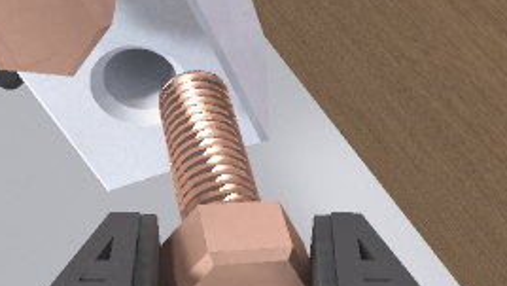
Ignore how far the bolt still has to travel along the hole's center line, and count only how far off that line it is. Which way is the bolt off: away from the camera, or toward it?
toward

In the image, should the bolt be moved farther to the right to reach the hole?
No

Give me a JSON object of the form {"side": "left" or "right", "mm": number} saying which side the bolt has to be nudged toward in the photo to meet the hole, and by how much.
{"side": "left", "mm": 9.0}

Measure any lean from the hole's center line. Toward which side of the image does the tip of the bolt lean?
Left

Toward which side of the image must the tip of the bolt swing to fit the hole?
Right

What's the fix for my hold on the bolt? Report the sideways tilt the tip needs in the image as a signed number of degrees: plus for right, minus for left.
11°
